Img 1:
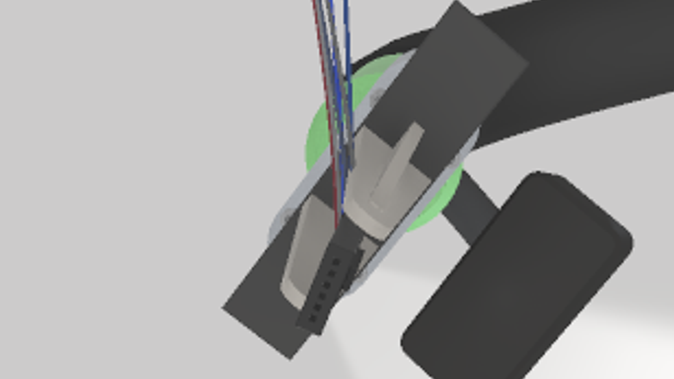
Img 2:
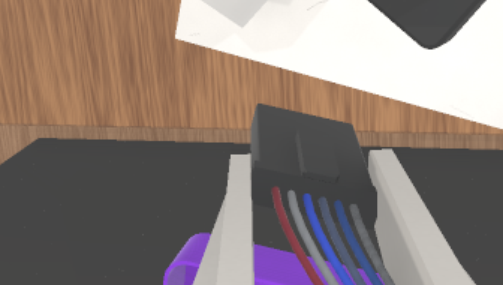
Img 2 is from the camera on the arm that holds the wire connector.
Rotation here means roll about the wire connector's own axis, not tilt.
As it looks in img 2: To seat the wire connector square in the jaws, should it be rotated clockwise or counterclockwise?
counterclockwise
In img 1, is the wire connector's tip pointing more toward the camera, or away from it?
toward
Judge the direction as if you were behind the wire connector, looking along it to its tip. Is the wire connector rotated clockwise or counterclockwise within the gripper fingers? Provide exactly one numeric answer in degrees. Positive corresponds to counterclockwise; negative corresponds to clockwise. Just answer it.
-15
